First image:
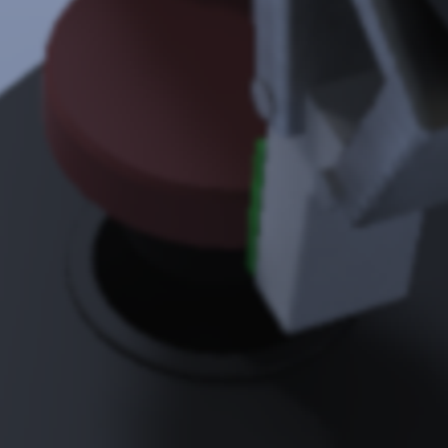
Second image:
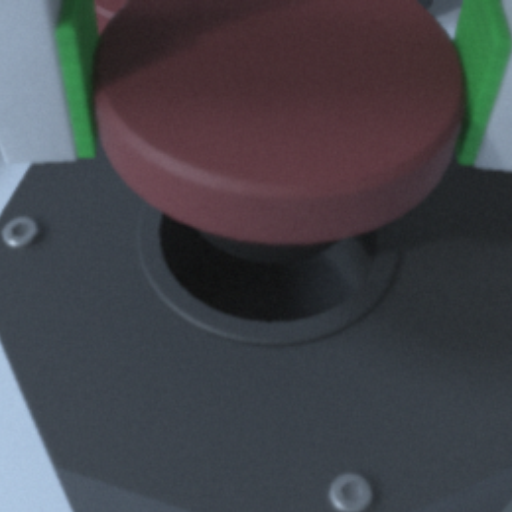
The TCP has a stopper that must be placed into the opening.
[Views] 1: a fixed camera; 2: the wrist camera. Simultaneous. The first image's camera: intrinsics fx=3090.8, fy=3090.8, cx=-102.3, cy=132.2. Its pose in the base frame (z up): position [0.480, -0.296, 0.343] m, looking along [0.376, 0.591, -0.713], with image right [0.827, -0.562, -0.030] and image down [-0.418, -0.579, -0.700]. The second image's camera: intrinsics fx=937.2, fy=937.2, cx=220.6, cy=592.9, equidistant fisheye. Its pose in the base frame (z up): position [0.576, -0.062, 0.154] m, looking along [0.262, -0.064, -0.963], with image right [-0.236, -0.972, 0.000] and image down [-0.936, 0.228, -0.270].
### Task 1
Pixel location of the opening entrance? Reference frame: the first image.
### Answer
(216, 259)

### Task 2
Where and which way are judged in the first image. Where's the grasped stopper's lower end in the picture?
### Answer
(217, 212)

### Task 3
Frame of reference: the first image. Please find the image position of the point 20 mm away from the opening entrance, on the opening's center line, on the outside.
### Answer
(223, 153)

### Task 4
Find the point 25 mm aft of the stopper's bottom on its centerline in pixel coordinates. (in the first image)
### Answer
(226, 74)

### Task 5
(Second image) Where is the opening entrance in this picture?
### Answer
(268, 231)

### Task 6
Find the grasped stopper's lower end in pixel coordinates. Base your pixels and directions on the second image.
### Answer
(271, 194)

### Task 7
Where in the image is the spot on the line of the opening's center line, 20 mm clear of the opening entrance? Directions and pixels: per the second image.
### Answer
(275, 142)

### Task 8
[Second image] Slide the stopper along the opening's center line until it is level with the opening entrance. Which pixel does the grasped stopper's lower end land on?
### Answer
(268, 233)

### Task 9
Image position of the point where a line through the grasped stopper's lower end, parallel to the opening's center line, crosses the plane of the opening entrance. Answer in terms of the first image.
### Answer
(214, 260)

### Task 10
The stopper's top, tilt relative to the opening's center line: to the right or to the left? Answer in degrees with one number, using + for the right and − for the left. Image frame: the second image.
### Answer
0
